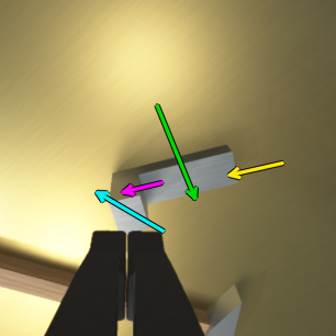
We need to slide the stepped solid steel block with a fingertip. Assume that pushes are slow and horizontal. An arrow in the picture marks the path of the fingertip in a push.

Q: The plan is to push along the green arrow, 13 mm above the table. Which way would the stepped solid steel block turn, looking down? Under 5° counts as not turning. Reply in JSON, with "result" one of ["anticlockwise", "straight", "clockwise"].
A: {"result": "clockwise"}
